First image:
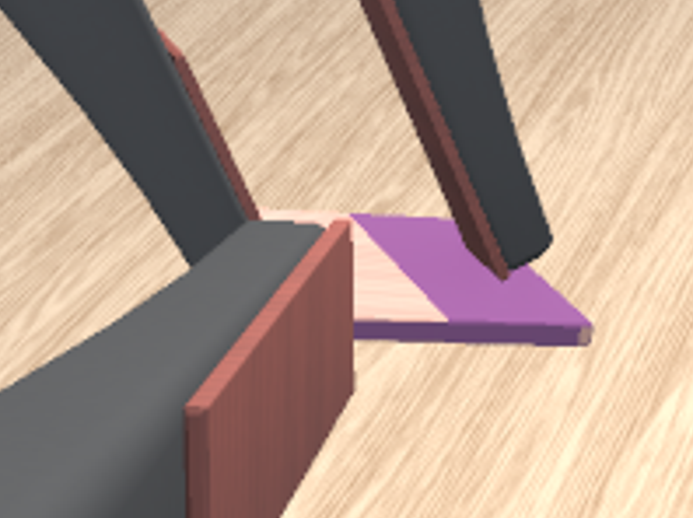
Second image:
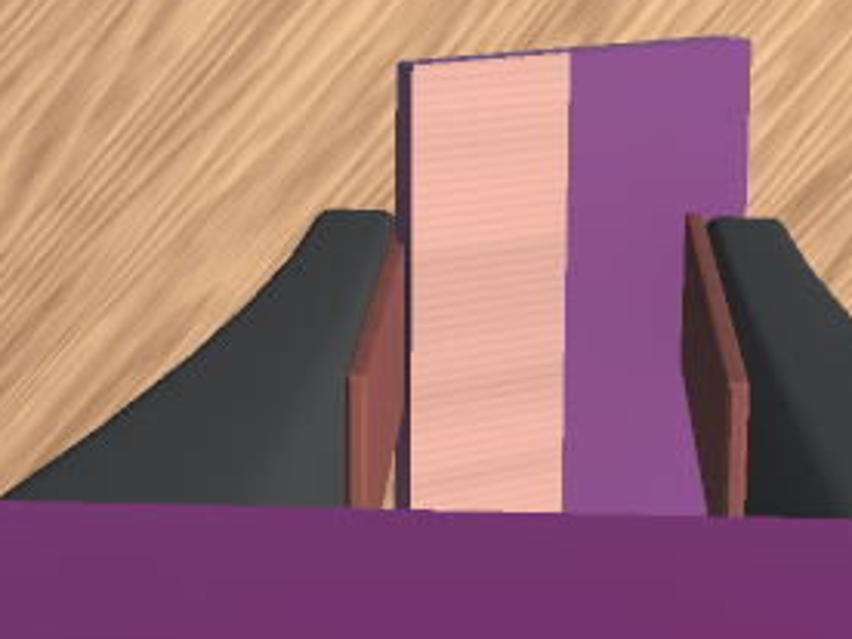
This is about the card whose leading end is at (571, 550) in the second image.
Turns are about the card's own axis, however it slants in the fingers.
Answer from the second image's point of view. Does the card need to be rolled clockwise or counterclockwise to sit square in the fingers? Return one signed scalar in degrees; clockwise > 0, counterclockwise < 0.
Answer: 32
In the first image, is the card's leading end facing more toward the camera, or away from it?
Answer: Toward
